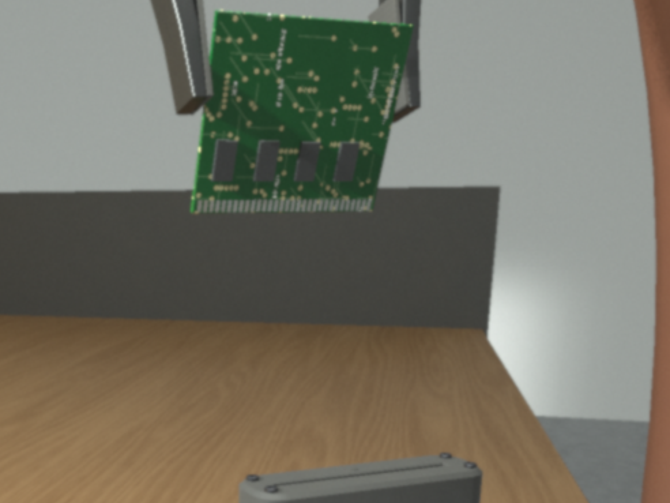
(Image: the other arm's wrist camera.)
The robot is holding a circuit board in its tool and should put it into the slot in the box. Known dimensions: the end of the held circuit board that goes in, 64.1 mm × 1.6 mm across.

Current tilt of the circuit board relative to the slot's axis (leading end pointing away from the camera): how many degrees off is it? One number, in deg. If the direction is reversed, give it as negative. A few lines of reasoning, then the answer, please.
If it were straight, the circuit board would be seen about 90° from end-on
It's seen about 75° from end-on
Its top leans 90 - 75 = 15° toward the camera, so its leading end points away from the camera
So: 15
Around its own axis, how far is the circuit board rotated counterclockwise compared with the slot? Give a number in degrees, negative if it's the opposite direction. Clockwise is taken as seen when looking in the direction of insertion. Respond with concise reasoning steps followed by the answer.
Across its leading end, its midline runs from [194, 212] to [368, 210]
Matched to the slot, that would run from [194, 212] to [369, 211]
So it's rolled about 1° counterclockwise
So: 1
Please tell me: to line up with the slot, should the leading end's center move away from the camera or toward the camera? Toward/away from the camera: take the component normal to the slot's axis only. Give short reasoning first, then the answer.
Leading end at [284, 211], slot at [362, 473]
Gap along the axis ≈ 83.4 mm
Pushed straight in, it lands at [277, 467]
Its miss has a component of 2.0 px away from the camera
Scale that way ≈ 0.85 px/mm
Offset = 2.0 / 0.85 = 2.4 mm
So: Toward
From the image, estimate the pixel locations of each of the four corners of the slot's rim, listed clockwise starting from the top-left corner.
[271, 483], [442, 462], [448, 464], [275, 485]
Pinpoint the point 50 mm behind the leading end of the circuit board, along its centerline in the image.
[314, 39]
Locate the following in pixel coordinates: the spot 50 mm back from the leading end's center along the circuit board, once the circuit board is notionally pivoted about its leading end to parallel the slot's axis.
[290, 40]
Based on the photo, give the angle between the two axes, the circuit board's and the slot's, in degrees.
17 degrees
